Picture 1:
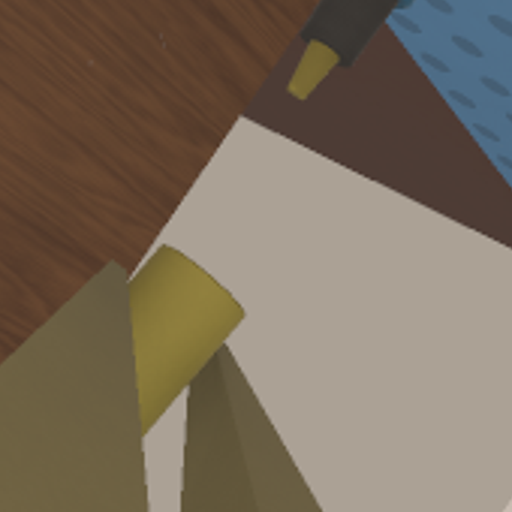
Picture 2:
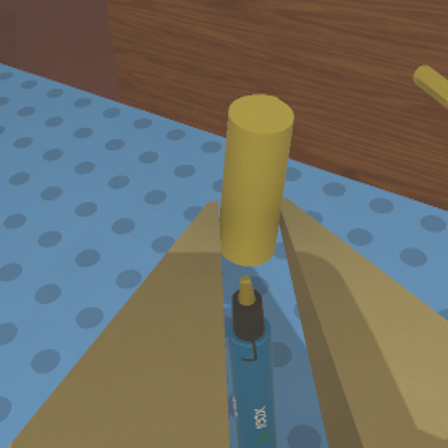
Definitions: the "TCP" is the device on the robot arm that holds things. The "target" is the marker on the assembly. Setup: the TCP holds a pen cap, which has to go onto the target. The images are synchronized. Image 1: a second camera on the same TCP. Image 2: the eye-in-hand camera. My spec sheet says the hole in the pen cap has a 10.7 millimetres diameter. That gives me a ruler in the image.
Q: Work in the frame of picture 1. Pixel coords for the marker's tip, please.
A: x=295, y=94
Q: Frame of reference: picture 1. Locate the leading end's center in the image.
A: x=204, y=279
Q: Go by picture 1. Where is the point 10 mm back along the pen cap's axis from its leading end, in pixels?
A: x=152, y=339
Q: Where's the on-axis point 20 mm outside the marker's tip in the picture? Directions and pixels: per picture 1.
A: x=215, y=210
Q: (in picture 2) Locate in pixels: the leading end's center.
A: x=246, y=244
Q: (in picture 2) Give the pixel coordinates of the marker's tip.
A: x=245, y=279
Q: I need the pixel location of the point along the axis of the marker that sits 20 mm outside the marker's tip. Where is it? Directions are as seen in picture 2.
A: x=241, y=224
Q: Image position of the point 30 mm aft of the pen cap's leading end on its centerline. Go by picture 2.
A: x=257, y=146
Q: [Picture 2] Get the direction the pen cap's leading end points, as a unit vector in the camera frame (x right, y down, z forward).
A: [-0.05, 0.86, 0.50]
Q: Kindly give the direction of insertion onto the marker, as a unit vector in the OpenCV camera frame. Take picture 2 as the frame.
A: [0.08, 0.89, 0.44]
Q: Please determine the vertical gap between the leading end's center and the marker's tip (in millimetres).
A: 29.7 mm
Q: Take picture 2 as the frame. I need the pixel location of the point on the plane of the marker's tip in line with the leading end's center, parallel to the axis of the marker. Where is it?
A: x=252, y=332
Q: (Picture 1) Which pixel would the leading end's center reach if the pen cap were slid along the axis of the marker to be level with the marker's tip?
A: x=334, y=87
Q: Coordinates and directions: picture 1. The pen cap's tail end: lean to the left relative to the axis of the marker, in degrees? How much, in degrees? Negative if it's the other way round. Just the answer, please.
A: 6
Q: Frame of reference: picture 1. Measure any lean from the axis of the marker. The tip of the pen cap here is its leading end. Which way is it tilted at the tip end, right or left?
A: right
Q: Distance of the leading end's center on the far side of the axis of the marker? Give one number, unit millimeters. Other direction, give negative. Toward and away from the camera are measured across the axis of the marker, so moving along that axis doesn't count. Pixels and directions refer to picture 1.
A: -18.0
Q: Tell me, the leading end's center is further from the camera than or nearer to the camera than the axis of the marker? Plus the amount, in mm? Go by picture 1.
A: nearer, 18.0 mm
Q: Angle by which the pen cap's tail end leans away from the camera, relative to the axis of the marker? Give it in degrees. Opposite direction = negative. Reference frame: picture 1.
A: -6
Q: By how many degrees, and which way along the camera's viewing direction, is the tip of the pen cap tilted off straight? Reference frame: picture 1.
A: 6° away from the camera
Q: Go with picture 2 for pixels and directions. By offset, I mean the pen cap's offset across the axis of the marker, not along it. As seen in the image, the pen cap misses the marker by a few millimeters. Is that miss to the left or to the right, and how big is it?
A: To the right, 0.9 mm
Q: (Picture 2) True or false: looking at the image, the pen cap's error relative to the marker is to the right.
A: True
